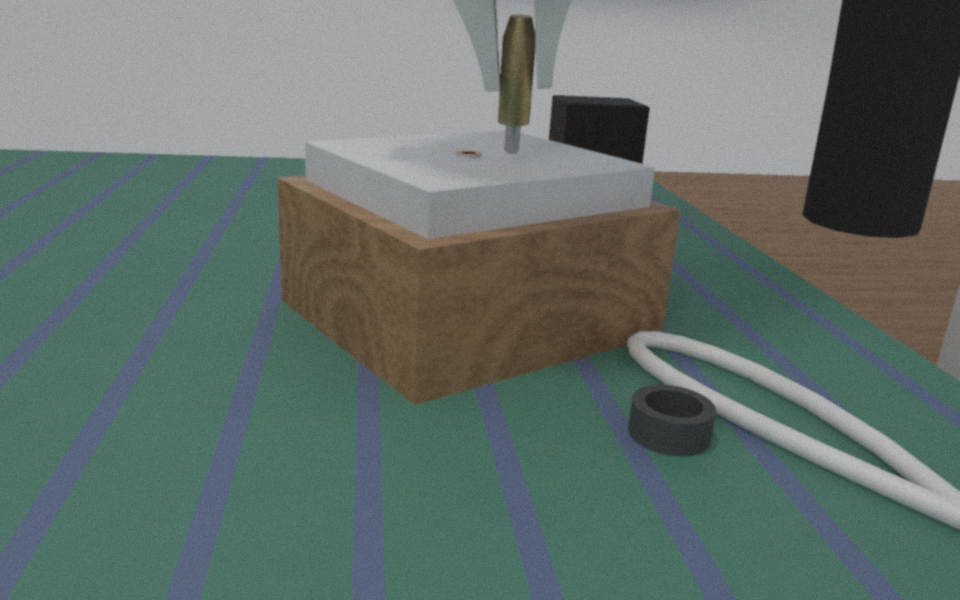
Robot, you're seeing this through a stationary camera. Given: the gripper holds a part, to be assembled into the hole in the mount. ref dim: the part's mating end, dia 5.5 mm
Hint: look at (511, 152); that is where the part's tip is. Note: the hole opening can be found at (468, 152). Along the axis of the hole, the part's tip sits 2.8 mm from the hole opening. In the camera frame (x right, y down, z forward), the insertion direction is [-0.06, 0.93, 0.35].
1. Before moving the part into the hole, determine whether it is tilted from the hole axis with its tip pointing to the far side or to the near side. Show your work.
If it were straight, the part would be seen about 80° from end-on
It's seen about 72° from end-on
Its rear end leans 80 - 72 = 8° to the near side, so its tip points to the far side
Final answer: far side
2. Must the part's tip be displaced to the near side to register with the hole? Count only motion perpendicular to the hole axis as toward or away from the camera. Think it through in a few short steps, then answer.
Tip at (511, 152), hole at (468, 152)
Gap along the axis ≈ 2.8 mm
Pushed straight in, it lands at (510, 159)
Its miss has a component of 4.5 px to the near side
Scale that way ≈ 0.5 px/mm
Offset = 4.5 / 0.5 = 9.0 mm
Final answer: no
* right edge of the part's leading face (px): (516, 152)
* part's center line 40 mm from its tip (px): (519, 36)
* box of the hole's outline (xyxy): [461, 151, 476, 154]
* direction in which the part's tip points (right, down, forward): [-0.05, 0.88, 0.48]
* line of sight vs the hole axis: 80°
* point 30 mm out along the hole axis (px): (473, 68)
